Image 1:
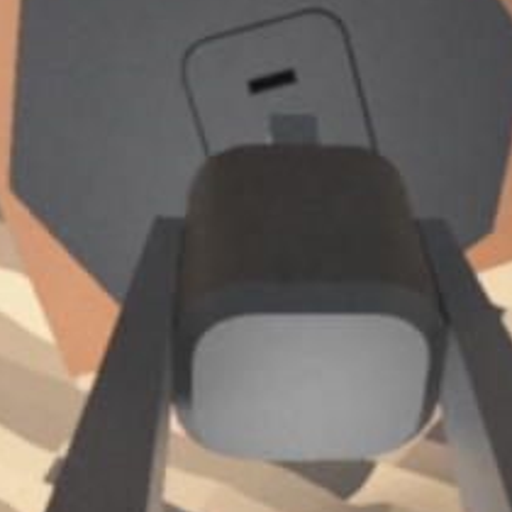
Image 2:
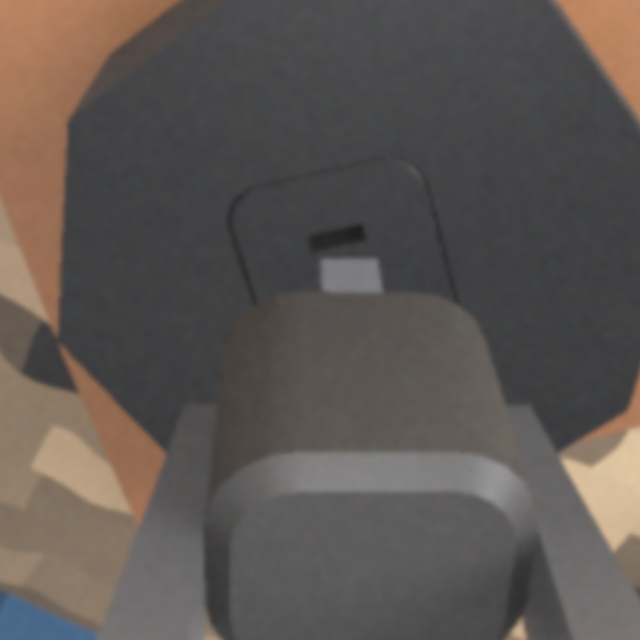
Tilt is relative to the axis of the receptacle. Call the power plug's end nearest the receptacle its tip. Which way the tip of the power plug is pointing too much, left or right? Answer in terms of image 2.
It points too much to the left.

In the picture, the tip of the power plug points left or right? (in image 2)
left

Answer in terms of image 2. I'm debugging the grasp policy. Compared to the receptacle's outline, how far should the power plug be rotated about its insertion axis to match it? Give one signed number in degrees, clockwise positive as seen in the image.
-16°

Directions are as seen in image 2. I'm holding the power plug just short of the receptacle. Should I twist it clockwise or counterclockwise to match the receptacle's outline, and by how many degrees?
Counterclockwise, 16 degrees.

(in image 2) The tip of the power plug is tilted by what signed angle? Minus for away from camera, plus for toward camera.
-4°

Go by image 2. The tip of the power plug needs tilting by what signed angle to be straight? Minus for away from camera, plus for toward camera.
+4°

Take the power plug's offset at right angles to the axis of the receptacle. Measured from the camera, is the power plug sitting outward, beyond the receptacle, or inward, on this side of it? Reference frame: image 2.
Inward

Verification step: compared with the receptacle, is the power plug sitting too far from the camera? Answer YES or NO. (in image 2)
NO

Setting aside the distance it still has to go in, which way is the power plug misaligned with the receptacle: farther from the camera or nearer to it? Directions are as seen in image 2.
Nearer
